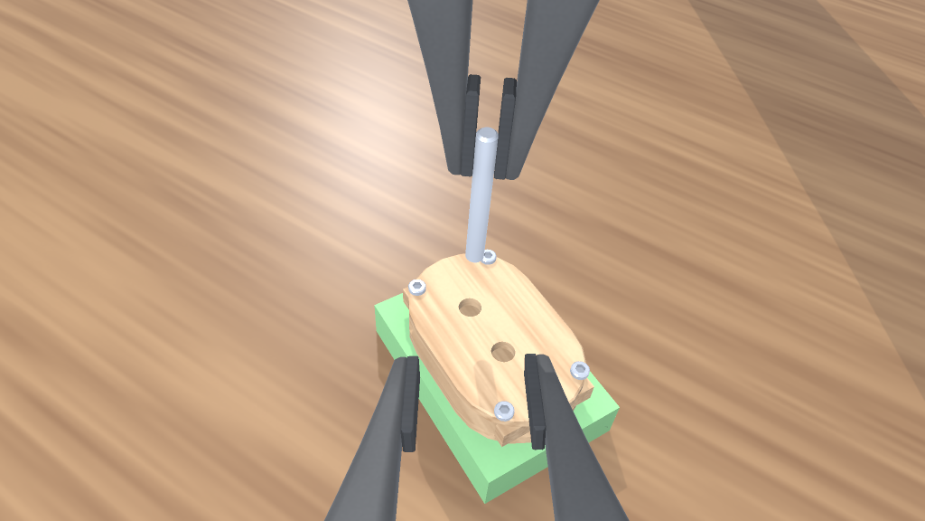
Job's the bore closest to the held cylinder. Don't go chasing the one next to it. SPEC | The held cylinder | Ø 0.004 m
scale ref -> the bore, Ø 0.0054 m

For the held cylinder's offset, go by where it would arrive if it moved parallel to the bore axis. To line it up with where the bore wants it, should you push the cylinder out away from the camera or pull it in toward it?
Pull in
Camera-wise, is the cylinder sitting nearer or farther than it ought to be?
farther
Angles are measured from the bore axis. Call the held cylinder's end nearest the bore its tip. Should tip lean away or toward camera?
toward
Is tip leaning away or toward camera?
away
